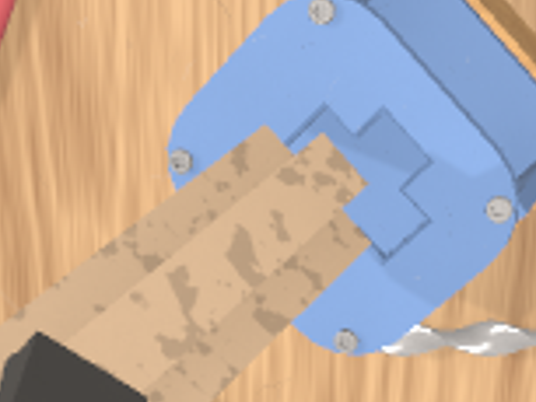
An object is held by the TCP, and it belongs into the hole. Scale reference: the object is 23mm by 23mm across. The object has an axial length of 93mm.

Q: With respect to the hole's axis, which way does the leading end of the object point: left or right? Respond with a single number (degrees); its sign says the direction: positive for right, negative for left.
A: 9.6
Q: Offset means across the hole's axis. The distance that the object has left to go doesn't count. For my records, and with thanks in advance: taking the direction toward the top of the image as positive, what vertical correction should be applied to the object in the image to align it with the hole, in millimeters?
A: -1.0 mm
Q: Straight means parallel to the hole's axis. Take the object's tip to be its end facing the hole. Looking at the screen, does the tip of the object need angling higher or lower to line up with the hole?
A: Lower
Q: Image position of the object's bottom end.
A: (300, 201)
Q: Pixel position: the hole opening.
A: (353, 185)
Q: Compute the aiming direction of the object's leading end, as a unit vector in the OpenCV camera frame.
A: [0.48, -0.54, 0.69]
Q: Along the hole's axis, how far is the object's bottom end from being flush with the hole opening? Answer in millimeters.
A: 14.2 mm
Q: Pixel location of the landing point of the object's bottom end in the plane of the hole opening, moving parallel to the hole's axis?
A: (331, 177)
